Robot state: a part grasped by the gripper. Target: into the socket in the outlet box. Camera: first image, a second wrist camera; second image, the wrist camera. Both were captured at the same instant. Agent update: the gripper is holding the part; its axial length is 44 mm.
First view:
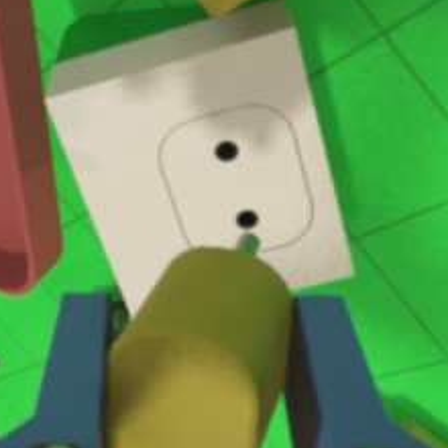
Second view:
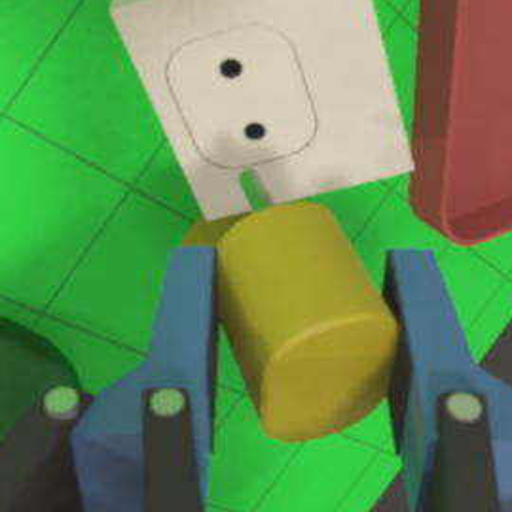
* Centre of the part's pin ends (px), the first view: (246, 283)
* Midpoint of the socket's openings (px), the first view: (237, 186)
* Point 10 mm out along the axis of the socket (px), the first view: (239, 208)
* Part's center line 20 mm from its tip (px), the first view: (218, 339)
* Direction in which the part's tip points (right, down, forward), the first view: [0.36, -0.42, 0.83]
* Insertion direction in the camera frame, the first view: [0.05, -0.51, 0.86]
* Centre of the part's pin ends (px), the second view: (246, 209)
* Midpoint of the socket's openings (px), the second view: (243, 101)
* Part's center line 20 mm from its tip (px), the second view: (281, 280)
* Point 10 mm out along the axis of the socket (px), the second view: (243, 124)
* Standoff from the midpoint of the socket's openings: 39.6 mm
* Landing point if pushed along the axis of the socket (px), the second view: (245, 103)
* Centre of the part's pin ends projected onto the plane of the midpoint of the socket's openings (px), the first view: (234, 183)
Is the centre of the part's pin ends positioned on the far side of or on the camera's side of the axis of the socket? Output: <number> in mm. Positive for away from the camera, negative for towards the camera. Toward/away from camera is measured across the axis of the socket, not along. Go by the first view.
-0.8
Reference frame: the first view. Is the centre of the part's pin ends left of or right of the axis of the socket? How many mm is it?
0.4 mm left
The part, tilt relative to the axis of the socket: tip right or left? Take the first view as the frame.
Right
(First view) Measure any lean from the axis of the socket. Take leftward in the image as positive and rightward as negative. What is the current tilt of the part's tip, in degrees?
-17.4°
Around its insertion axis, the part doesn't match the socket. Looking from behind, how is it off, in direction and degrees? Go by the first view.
Clockwise by 17.7°
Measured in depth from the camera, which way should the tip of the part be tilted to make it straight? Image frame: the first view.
Toward the camera
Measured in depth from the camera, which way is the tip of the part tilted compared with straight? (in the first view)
Away from the camera
